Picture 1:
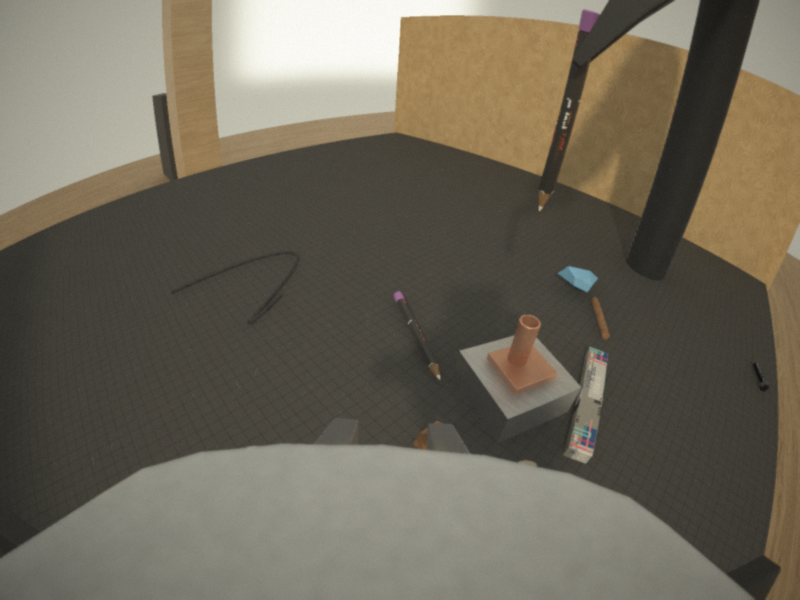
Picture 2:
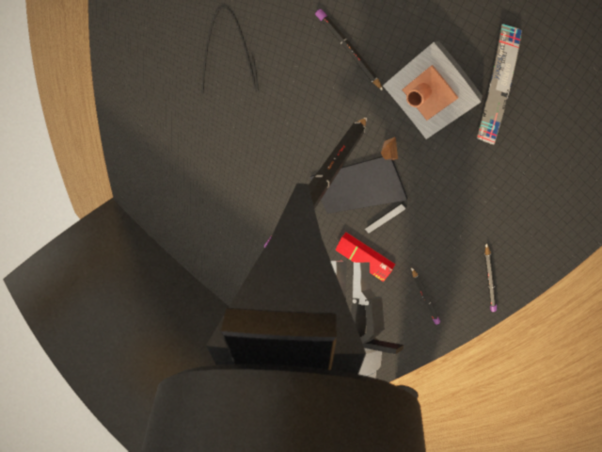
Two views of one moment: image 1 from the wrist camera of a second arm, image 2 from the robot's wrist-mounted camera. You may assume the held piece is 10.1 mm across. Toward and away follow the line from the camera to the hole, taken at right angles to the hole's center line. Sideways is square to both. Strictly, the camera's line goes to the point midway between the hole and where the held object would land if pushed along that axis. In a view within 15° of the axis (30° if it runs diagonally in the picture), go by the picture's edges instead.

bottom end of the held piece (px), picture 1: (539, 210)
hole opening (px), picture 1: (530, 321)
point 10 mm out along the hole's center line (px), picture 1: (533, 310)
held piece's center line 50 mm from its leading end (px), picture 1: (560, 140)
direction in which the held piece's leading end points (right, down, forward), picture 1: [-0.05, 0.68, 0.74]
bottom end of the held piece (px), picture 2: (365, 117)
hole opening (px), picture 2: (414, 98)
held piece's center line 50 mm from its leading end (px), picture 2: (339, 156)
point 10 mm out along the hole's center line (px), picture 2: (412, 101)
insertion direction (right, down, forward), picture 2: [0.54, -0.54, 0.64]
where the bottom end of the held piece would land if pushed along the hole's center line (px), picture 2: (399, 93)
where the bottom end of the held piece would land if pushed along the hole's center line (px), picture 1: (512, 314)
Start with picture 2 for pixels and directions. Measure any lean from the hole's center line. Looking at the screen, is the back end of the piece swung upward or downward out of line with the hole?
downward
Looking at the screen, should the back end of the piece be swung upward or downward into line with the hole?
upward
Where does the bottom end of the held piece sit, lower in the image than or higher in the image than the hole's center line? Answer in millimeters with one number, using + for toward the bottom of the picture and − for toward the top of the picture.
-1.0
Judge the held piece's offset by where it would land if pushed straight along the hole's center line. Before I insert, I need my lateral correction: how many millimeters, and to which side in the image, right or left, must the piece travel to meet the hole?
14.7 mm, right
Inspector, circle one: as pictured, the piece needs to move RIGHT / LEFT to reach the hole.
Right
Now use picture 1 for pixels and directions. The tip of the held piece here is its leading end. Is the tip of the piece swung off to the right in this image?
No.
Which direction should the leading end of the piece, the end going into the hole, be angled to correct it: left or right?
right
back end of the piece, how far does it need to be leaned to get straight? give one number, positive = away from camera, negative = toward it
+10°
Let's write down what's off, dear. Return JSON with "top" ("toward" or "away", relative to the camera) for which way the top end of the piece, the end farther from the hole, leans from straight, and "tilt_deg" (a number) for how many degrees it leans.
{"top": "toward", "tilt_deg": 10}
